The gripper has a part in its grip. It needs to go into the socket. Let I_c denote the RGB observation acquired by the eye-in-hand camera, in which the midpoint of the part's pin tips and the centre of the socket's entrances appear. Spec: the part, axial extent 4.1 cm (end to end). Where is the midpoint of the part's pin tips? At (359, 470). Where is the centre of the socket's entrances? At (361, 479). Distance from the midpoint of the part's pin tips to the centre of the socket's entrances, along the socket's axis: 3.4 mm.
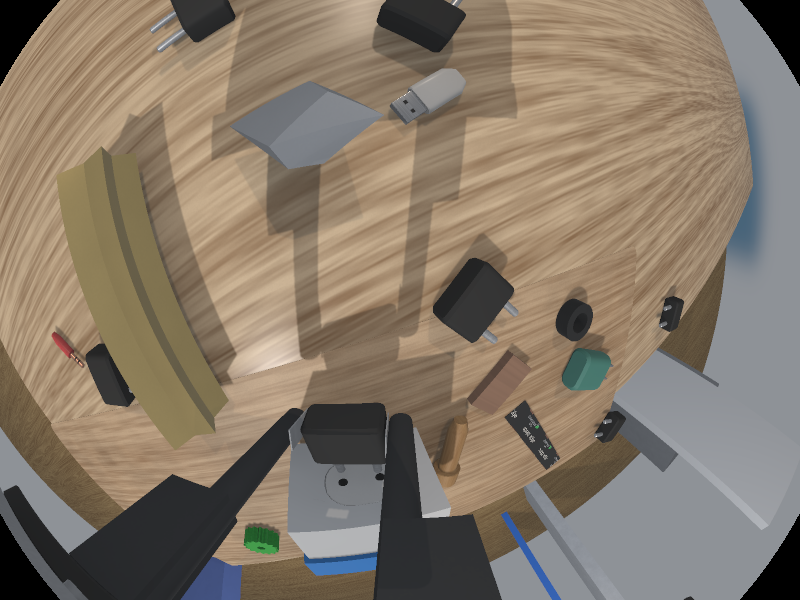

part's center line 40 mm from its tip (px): (342, 416)
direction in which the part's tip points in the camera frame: [0.09, 0.93, 0.36]
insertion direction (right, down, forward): [0.03, 0.94, 0.33]
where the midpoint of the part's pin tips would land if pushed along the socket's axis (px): (360, 474)
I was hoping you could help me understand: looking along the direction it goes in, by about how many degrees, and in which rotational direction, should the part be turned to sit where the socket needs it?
13° counterclockwise
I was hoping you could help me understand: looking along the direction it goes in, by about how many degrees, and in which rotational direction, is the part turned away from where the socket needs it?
13° clockwise
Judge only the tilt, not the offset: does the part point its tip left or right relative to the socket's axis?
right
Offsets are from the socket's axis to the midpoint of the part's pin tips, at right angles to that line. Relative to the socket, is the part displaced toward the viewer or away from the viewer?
Away from the viewer
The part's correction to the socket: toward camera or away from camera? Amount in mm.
Toward camera, 3.9 mm.
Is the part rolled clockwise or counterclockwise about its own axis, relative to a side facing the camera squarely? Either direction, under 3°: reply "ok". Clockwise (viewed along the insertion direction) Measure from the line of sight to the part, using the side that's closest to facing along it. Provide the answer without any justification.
clockwise
